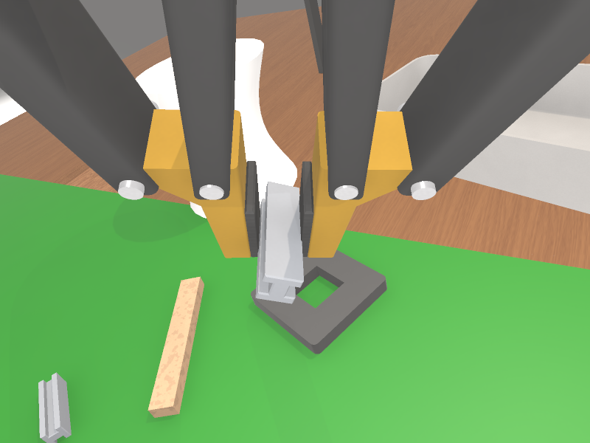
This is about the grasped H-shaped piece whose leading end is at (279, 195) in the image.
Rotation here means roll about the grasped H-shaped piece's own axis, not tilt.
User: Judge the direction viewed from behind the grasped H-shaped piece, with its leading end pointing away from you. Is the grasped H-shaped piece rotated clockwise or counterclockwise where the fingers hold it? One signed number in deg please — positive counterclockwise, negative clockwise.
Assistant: -15.4
